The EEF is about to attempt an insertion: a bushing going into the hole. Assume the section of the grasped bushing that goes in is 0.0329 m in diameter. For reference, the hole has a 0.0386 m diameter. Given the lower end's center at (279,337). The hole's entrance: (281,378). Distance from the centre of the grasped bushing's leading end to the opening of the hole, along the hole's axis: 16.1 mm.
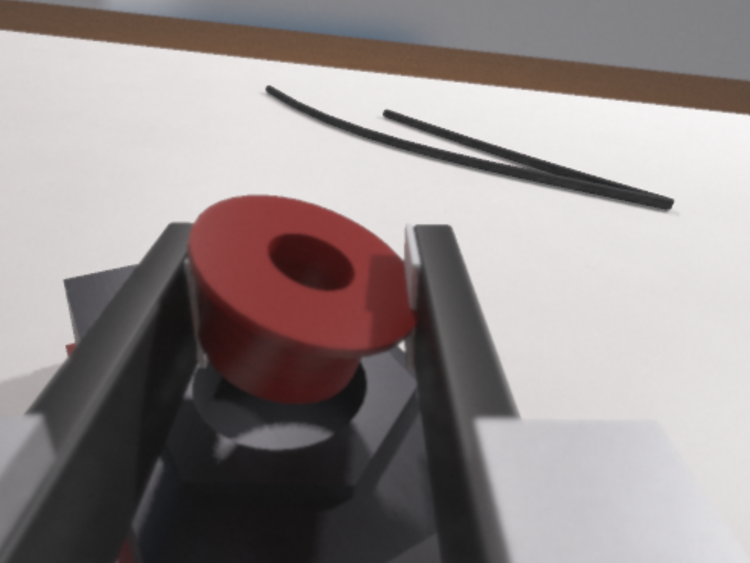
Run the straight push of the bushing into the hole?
Not yet. Tilt the bushing's rear end 16° to the left and 4° further from the camera, pivoting on its lower end. Move the bushing 5.6 mm further from the camera. Then guide it straight in.

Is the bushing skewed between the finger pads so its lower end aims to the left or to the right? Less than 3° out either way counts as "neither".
left

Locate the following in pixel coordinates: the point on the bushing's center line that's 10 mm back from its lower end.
(295,300)

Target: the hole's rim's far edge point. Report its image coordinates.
(282,324)

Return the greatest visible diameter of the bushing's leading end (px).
164

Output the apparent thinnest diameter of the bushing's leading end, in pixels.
111

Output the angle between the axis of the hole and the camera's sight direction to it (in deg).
47

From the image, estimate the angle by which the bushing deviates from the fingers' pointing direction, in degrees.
86

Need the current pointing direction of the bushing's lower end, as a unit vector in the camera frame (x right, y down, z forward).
[-0.37, 0.81, 0.46]

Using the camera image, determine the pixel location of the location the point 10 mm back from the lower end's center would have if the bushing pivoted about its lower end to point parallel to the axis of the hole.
(280,296)

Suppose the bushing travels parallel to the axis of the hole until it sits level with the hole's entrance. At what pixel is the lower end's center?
(278,396)

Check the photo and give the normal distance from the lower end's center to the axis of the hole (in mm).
5.6
